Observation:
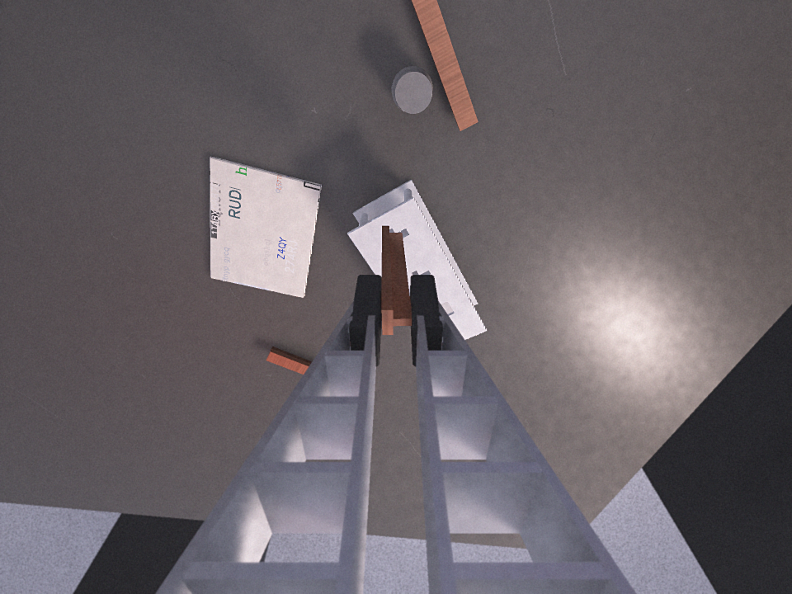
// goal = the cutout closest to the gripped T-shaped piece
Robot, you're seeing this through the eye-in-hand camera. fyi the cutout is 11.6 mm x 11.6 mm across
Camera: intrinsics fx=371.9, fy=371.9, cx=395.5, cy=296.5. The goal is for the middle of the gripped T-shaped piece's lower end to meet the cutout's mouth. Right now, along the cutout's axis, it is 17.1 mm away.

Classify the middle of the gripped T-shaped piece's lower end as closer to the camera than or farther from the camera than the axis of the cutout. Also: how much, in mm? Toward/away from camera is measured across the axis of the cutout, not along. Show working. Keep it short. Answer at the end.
Tip at [392, 235], cutout at [398, 236]
Gap along the axis ≈ 17.1 mm
Pushed straight in, it lands at [392, 222]
Its miss has a component of 13.6 px closer to the camera
Scale that way ≈ 1.68 px/mm
Offset = 13.6 / 1.68 = 8.1 mm
Answer: closer, 8.1 mm

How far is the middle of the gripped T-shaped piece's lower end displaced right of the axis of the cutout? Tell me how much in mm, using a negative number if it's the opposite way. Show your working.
Tip at [392, 235], cutout at [398, 236]
Gap along the axis ≈ 17.1 mm
Pushed straight in, it lands at [392, 222]
Its miss has a component of 6.2 px left
Scale that way ≈ 1.8 px/mm
Offset = 6.2 / 1.8 = 3.4 mm
Answer: -3.4

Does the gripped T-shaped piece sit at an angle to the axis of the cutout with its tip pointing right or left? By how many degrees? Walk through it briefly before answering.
Tip at [392, 235]
50 mm back along its center line: [394, 284]
If it were straight, that would be at [391, 285]
The difference has a component of 4.0 px right
At about 2.5 px/mm, that's 4.0 / 2.5 = 1.6 mm
Its rear end leans asin(1.6 / 50) = 2° that way, so its tip points left
Answer: left, 2°

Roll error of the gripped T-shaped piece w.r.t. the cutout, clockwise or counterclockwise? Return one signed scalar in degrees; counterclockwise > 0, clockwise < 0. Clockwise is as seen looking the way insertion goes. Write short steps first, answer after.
Across its tip, its midline runs from [382, 235] to [402, 235]
Matched to the cutout, that would run from [383, 239] to [400, 230]
So it's rolled about 30° clockwise
Answer: -30
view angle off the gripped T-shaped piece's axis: 23°
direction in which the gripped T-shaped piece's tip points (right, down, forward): [-0.03, -0.53, 0.85]
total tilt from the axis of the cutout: 2°
